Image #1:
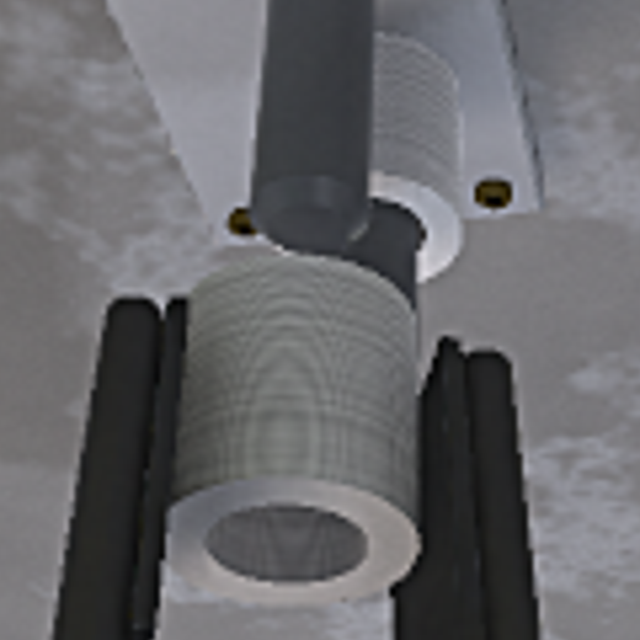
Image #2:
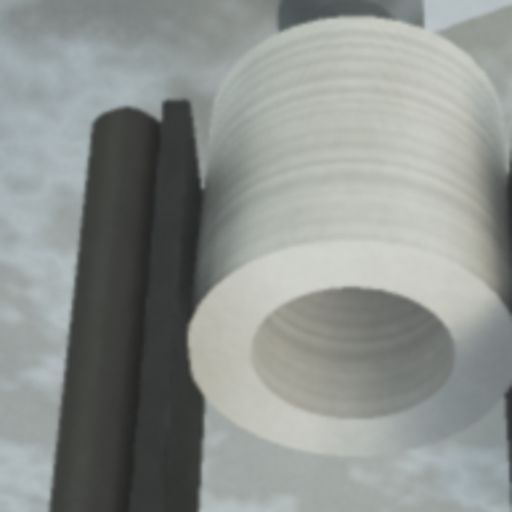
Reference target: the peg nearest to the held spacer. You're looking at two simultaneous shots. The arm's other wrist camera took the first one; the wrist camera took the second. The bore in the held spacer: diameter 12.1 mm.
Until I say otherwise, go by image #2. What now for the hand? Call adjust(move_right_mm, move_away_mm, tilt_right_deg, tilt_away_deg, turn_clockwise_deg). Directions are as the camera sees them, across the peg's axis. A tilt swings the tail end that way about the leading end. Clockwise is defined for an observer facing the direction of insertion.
adjust(-0.4, 0.0, 1, -1, 0)
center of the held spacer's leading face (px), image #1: (297, 324)
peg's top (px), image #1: (308, 230)
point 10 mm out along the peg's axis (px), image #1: (302, 326)
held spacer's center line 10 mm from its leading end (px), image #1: (292, 430)
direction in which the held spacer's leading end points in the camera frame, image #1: [0.02, -0.73, 0.68]
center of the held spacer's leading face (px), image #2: (357, 129)
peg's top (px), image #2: (351, 38)
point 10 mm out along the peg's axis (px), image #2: (350, 131)
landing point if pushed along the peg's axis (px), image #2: (357, 37)
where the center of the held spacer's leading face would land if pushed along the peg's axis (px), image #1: (303, 230)

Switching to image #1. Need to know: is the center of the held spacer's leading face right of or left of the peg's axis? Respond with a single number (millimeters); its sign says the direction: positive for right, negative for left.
-0.4
